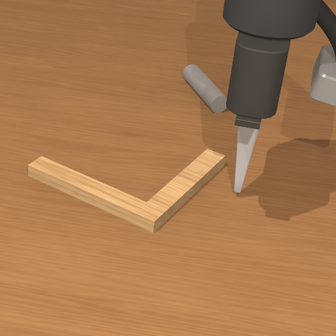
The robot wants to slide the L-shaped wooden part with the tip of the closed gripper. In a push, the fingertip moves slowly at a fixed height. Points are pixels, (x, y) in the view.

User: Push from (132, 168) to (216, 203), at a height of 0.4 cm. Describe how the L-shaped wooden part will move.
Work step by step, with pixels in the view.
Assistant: In the view, it goes mostly right.
The center of mass is at (136, 188).
The push's line passes above the center of mass.
Pushing right, above the center of mass, turns it clockwise.
Answer: It slides, and turns clockwise by about 20° (seen from above).
